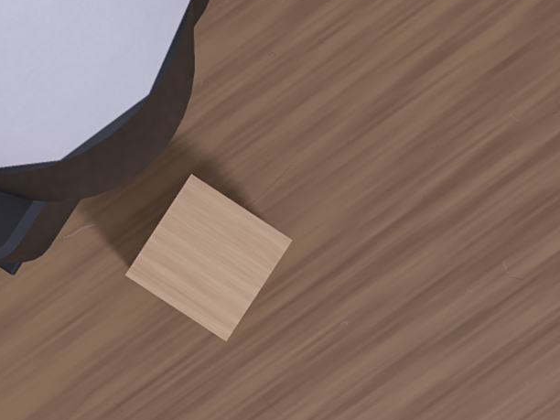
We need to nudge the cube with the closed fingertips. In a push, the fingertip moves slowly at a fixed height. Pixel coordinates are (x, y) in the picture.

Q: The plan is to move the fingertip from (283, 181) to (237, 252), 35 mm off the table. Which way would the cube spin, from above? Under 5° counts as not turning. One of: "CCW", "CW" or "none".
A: CW
